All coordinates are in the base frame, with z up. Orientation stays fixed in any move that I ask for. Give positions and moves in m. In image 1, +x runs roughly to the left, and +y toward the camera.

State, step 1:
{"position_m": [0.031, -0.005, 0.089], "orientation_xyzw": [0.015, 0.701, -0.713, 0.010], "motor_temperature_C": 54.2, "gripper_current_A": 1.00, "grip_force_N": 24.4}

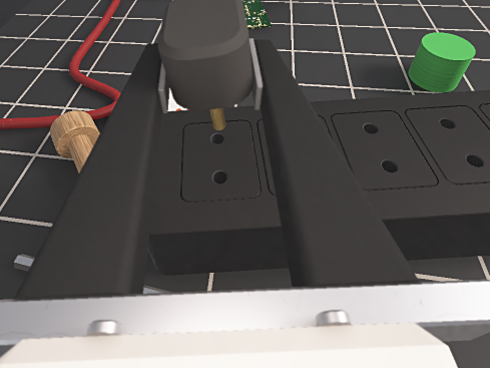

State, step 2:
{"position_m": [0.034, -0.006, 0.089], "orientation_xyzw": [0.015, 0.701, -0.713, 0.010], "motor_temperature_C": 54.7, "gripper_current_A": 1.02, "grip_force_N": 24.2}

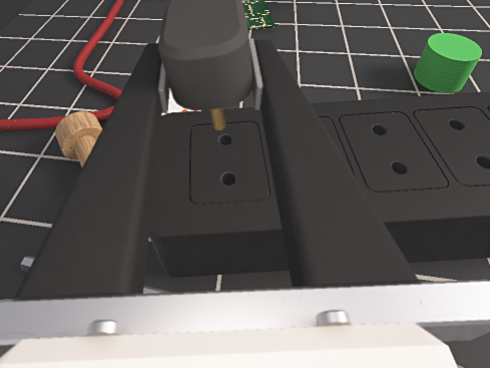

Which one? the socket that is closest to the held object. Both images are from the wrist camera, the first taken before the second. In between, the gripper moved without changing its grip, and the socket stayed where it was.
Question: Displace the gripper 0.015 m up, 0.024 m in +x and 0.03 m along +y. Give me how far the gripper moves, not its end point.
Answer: [0.024, 0.030, 0.015]

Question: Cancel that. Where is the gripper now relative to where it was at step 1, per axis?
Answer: [0.003, -0.001, 0.000]

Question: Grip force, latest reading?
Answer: 24.2 N

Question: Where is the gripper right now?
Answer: [0.034, -0.006, 0.089]
